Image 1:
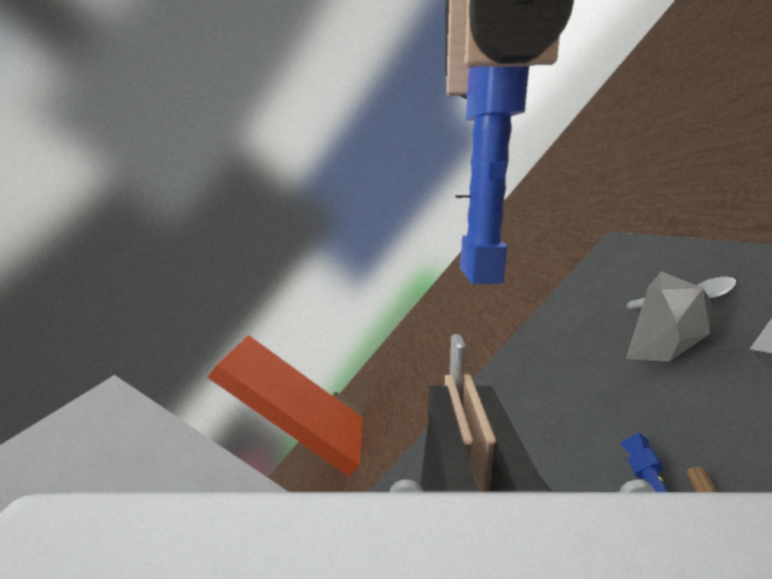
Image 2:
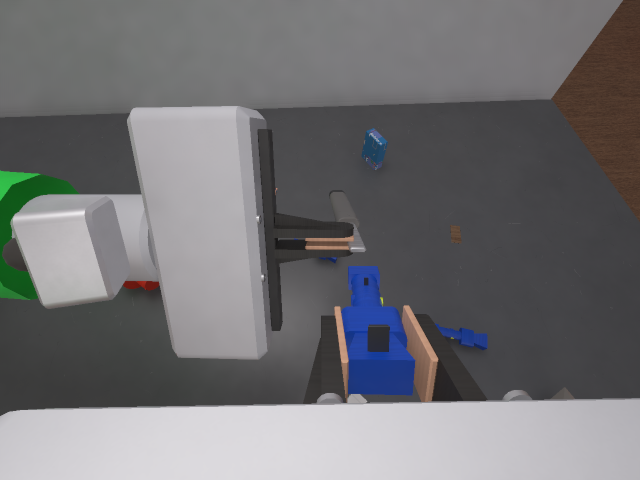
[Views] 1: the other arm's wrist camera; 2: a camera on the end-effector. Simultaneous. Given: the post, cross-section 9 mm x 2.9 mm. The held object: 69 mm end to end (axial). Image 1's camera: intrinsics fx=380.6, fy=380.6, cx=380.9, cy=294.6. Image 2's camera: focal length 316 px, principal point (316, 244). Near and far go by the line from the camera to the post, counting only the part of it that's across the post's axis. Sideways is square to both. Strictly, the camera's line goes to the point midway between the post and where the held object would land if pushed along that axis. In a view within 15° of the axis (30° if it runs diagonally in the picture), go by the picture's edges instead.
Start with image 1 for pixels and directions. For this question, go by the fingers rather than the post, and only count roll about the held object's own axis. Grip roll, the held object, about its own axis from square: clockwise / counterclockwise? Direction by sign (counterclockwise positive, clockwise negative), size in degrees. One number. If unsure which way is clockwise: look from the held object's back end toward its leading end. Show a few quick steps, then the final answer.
Across its leading end, its midline runs from (465, 275) to (495, 275)
Square in the fingers, that would run from (465, 275) to (496, 275)
So it's rolled about 2° counterclockwise
Answer: 2

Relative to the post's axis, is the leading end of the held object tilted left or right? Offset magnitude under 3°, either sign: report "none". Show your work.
Leading end at (480, 275)
30 mm back along its center line: (489, 155)
If it were straight, that would be at (487, 155)
The difference has a component of 2.1 px right
At about 4.29 px/mm, that's 2.1 / 4.29 = 0.5 mm
Its back end leans asin(0.5 / 30) = 1° that way, so its leading end points left
Answer: none

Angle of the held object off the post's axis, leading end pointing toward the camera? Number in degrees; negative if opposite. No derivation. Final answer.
-5
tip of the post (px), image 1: (458, 339)
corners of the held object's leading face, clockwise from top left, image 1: (459, 268), (488, 267), (504, 283), (471, 284)
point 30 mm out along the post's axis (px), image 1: (463, 230)
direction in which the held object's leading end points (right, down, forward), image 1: [0.02, 0.94, 0.34]
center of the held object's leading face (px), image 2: (362, 273)
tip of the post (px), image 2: (358, 250)
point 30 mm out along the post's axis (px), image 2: (367, 274)
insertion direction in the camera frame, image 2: [-0.01, -0.34, 0.94]
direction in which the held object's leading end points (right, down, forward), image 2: [0.07, -0.34, 0.94]
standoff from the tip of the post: 18.1 mm
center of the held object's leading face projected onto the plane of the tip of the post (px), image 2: (357, 259)
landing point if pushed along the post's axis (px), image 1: (476, 339)

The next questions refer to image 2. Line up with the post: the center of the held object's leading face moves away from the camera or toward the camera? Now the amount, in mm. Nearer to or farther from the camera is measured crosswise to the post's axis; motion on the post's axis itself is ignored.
toward, 4.8 mm

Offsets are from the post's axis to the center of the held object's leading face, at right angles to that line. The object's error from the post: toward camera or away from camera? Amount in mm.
Away from camera, 4.8 mm.
